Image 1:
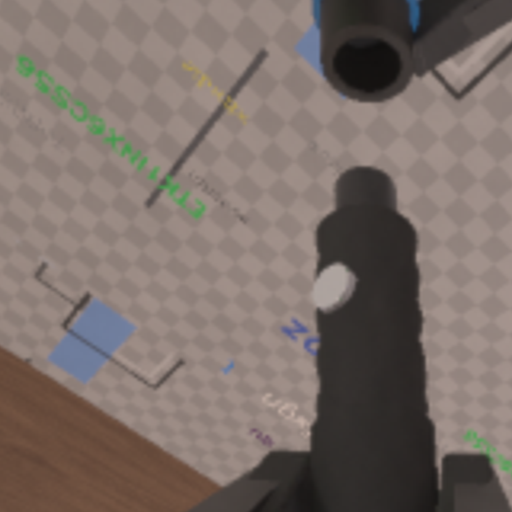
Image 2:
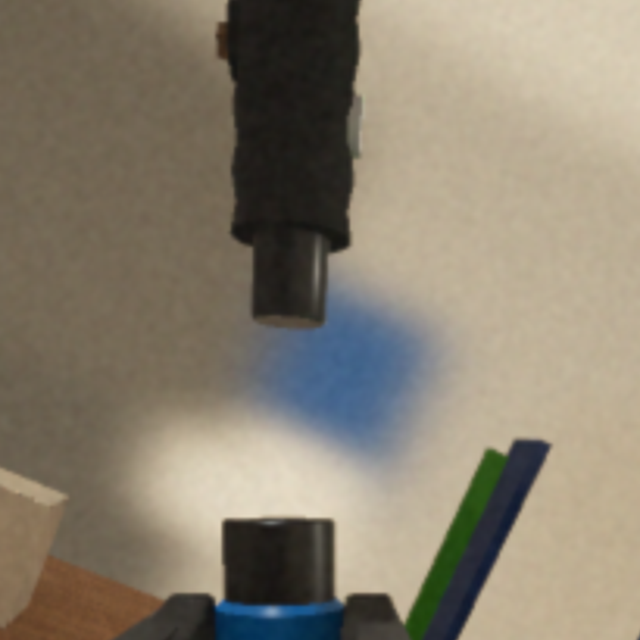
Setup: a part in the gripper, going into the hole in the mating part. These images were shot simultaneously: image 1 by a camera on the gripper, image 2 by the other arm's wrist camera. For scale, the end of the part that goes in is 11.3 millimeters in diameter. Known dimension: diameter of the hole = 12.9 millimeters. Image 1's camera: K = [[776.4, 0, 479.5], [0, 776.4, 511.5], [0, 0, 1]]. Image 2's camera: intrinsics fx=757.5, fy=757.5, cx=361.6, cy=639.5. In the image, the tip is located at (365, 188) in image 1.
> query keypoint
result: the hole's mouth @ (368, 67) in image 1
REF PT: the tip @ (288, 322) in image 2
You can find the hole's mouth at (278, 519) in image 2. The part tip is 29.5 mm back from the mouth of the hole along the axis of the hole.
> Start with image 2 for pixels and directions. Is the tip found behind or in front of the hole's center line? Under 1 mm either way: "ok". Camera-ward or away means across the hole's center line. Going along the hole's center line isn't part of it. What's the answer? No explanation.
ok
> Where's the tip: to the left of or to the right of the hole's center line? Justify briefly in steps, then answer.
Tip at (288, 322), hole at (278, 519)
Gap along the axis ≈ 29.5 mm
Pushed straight in, it lands at (292, 519)
Its miss has a component of 13.7 px to the right
Scale that way ≈ 6.29 px/mm
Offset = 13.7 / 6.29 = 2.2 mm
Answer: right
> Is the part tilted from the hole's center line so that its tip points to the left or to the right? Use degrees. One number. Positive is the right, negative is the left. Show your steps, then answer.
Tip at (288, 322)
30 mm back along its center line: (295, 99)
If it were straight, that would be at (284, 102)
The difference has a component of 10.9 px to the right
At about 6.98 px/mm, that's 10.9 / 6.98 = 1.6 mm
Its rear end leans asin(1.6 / 30) = 3° that way, so its tip points to the left
Answer: -3
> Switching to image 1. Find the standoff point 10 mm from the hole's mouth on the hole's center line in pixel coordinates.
(370, 108)
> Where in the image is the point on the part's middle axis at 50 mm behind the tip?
(373, 437)
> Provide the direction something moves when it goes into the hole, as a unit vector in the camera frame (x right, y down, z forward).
[-0.08, -0.95, 0.29]
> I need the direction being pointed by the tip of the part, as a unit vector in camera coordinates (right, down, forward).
[-0.08, -0.93, 0.35]
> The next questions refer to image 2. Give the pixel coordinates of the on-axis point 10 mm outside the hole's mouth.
(277, 454)
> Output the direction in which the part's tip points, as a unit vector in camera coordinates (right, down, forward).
[-0.06, 0.97, 0.23]
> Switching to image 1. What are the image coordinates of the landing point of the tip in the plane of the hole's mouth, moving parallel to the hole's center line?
(359, 60)
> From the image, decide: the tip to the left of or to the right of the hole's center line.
left
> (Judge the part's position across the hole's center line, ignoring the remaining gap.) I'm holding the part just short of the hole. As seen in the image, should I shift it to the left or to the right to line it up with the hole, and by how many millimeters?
To the right, 1.6 mm
